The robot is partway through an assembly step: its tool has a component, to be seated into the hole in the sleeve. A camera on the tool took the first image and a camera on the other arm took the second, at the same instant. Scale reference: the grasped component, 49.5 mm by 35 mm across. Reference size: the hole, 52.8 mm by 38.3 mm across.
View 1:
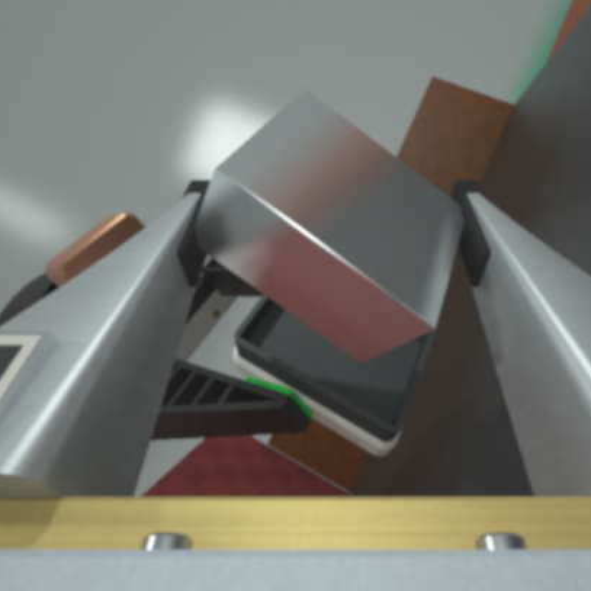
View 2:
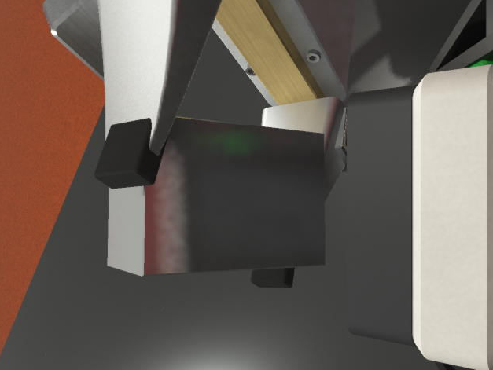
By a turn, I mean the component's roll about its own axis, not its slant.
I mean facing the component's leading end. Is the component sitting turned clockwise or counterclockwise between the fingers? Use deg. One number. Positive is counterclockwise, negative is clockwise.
27

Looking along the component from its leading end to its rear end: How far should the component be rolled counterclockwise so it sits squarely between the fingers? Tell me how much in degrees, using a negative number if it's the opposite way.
-27

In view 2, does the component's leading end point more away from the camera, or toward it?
toward

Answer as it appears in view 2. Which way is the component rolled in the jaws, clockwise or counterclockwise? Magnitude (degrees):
counterclockwise, 27°
